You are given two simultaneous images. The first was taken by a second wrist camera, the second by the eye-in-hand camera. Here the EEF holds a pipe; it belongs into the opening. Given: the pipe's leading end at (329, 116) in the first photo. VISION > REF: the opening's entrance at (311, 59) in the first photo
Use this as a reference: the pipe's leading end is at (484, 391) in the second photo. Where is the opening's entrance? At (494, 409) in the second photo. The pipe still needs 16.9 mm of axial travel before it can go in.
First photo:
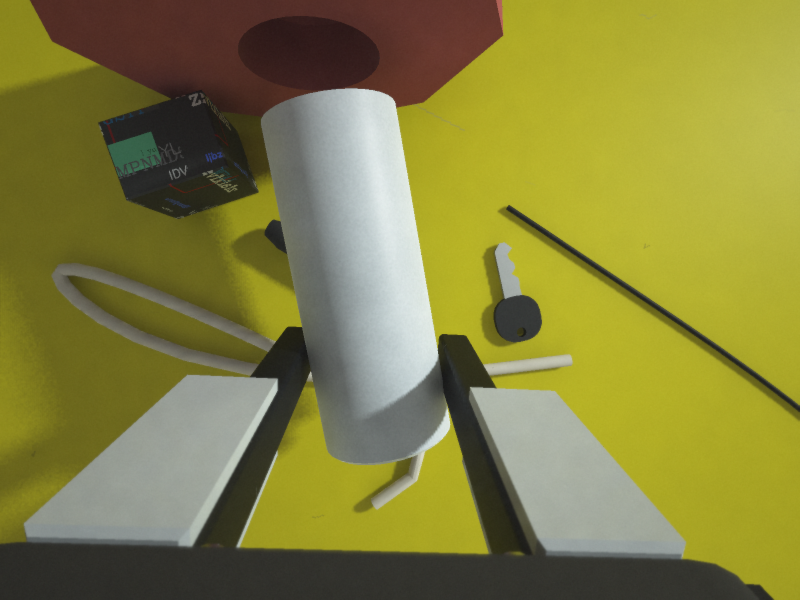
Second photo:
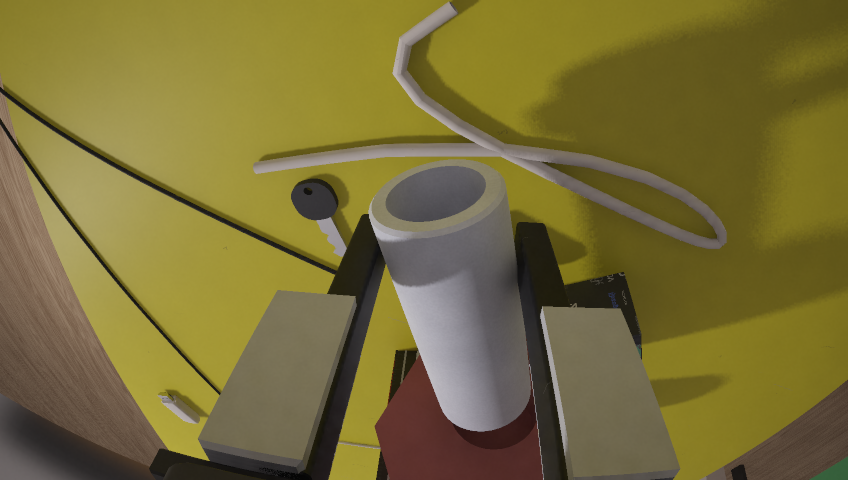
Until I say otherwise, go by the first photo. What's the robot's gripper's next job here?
Tilt the pipe's tail end 8 deg to the left and 3 deg toward the viewer, pivoting on its tip. Move the pipe 0.0046 m to the left. Then guide it straight in.
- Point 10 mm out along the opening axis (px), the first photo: (312, 93)
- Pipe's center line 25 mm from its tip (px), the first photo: (345, 200)
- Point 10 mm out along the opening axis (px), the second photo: (494, 399)
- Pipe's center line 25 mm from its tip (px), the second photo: (476, 356)
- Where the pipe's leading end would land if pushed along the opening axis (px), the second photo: (484, 408)
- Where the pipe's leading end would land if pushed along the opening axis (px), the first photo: (326, 59)
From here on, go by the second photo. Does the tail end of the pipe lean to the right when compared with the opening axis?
No
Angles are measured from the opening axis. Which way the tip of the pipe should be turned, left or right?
It should be turned to the left.
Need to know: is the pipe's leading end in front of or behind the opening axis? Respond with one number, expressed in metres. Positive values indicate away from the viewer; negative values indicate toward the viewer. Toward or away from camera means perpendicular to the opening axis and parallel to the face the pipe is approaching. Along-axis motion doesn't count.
+0.0002
